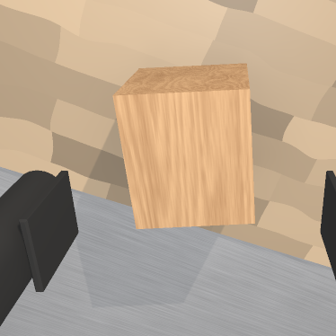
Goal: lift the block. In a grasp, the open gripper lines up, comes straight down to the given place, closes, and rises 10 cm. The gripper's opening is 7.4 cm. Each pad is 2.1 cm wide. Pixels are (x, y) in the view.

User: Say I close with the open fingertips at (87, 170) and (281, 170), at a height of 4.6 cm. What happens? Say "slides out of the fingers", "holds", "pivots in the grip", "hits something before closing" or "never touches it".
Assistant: never touches it
